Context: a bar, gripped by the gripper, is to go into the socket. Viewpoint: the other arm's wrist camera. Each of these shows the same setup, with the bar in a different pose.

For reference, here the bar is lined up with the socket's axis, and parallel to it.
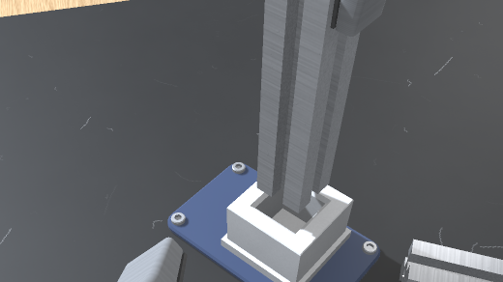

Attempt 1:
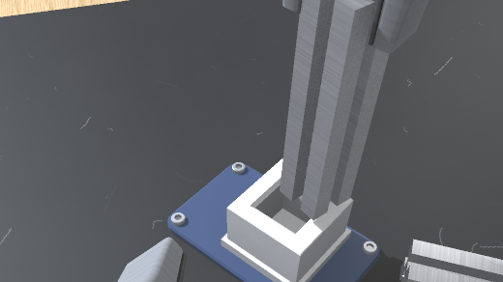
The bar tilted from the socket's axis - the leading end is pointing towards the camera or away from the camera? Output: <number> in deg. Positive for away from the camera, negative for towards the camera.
-2
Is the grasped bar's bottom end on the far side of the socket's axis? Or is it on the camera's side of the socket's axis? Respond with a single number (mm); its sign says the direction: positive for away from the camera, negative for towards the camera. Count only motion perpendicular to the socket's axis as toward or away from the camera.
+2.9

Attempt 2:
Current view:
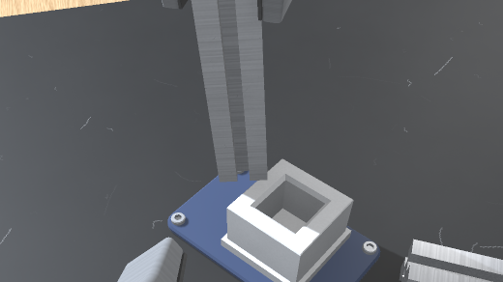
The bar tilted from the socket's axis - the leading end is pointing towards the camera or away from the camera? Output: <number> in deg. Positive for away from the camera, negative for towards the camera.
+3
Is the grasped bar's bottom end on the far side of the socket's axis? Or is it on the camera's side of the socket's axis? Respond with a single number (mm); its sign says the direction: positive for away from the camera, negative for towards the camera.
+19.7

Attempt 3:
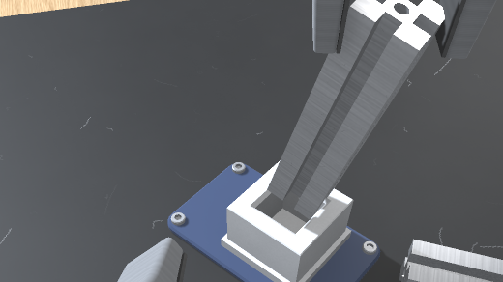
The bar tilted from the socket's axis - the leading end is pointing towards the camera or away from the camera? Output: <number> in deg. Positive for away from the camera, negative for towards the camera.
+7
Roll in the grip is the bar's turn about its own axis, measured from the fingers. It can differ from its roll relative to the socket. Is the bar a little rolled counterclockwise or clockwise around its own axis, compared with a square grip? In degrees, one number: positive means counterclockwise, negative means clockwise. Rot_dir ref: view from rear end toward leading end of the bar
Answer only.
-32
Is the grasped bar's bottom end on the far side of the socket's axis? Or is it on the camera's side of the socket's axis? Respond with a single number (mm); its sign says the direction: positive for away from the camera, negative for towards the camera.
-0.3

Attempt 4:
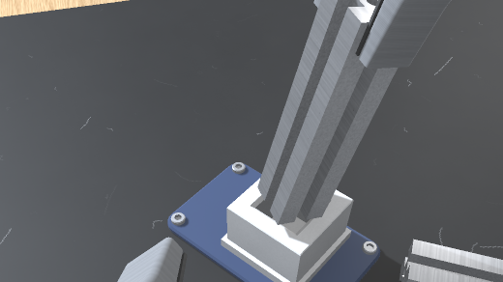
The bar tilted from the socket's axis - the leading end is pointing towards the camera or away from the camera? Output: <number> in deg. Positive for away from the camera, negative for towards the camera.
-4
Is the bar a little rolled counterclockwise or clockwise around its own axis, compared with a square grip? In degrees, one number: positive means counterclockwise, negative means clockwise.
0
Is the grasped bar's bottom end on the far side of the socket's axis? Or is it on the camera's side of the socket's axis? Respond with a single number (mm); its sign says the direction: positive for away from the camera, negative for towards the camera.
-1.7

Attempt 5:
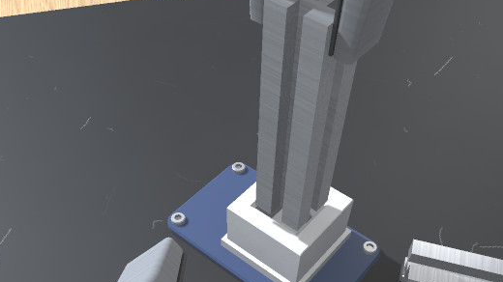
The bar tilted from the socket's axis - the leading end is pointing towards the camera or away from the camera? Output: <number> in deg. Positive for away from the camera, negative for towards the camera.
0
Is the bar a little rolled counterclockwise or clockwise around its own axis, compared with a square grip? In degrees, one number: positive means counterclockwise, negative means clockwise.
0
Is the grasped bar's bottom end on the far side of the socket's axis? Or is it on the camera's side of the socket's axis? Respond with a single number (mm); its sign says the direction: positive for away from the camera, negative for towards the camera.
-4.9

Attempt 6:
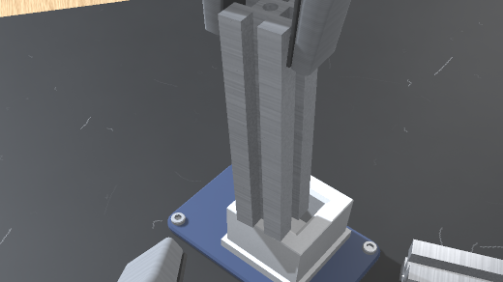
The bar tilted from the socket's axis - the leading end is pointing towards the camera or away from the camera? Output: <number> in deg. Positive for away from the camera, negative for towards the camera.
-2
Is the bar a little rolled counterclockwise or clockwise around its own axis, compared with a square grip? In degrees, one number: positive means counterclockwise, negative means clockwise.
0
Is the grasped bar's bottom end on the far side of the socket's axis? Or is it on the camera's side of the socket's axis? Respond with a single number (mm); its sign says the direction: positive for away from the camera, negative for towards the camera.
-9.1
